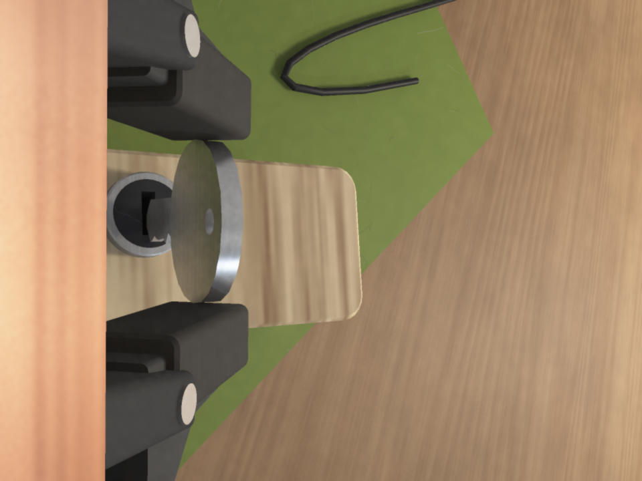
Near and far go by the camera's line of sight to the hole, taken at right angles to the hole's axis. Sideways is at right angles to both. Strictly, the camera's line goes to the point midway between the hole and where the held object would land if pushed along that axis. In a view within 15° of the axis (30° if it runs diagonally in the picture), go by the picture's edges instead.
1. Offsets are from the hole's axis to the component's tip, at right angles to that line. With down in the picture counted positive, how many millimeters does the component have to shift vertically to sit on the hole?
-1.7 mm
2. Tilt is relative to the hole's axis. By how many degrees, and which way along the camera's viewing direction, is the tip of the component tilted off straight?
5° away from the camera
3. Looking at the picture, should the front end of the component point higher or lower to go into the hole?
lower
